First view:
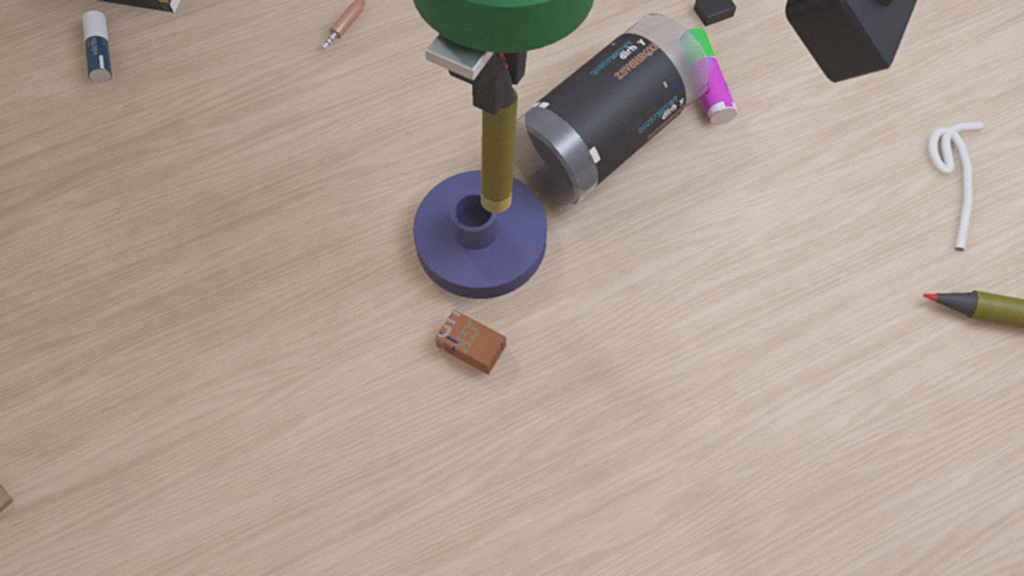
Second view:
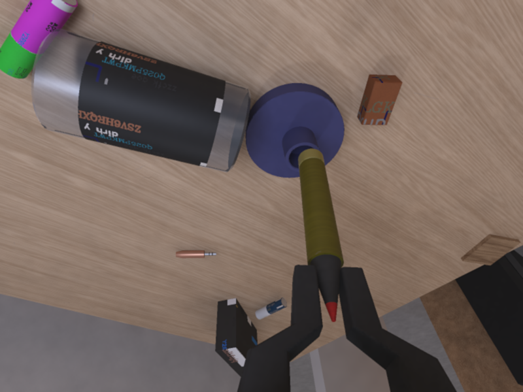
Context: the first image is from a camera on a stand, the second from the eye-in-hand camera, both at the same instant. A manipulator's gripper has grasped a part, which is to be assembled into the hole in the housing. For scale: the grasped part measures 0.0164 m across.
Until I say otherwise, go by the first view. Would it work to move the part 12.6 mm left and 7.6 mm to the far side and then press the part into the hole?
No. Tilt the part's rear end 3 deg left and 5 deg to the near side, pivoting on its leading end. Then make that move, and guide it straight in.
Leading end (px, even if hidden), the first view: (496, 201)
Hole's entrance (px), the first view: (473, 210)
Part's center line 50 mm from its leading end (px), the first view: (498, 142)
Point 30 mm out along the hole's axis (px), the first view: (471, 182)
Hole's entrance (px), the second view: (303, 157)
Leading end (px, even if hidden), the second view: (310, 158)
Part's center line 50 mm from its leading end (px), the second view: (318, 212)
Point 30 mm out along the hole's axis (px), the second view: (310, 183)
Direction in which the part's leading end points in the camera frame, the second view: [0.04, -0.68, 0.73]
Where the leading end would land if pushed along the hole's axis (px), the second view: (305, 140)
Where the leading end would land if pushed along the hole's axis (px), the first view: (496, 220)
